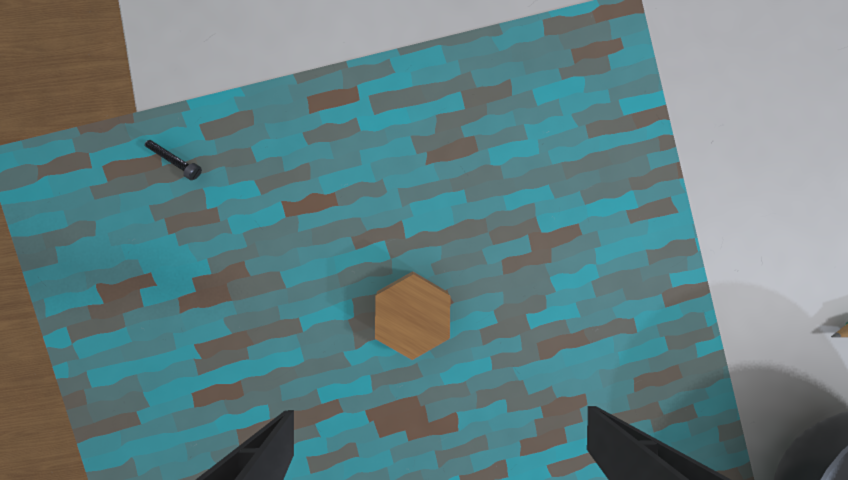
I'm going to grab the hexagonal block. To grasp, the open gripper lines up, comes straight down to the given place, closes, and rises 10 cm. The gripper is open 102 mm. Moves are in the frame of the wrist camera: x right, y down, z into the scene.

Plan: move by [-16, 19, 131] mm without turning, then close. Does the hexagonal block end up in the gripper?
No

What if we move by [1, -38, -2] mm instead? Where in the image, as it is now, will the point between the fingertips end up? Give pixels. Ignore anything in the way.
[446, 323]

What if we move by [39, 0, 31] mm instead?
[530, 393]

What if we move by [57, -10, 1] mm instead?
[606, 400]

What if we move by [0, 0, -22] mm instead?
[447, 469]
